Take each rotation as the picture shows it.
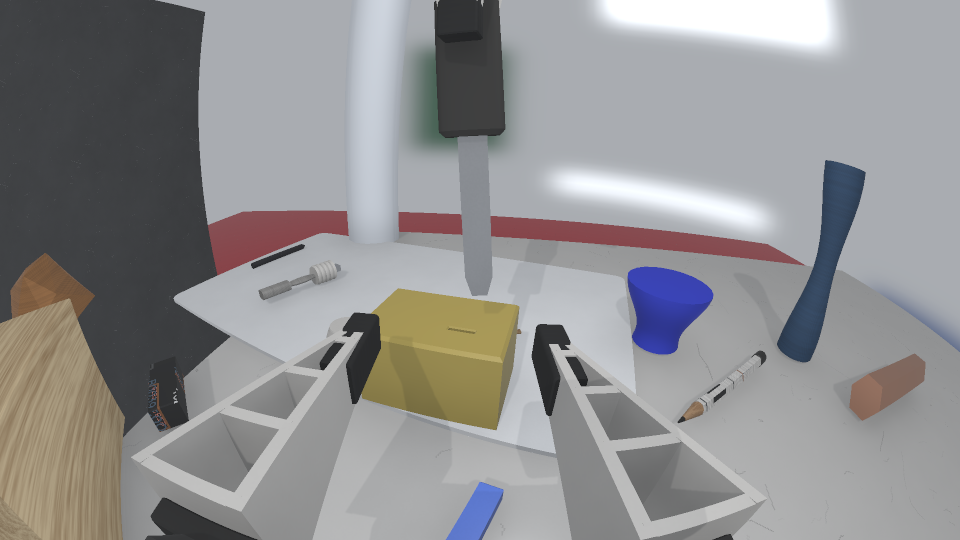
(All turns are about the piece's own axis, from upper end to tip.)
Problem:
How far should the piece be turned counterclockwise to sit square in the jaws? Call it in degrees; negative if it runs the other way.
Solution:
-12
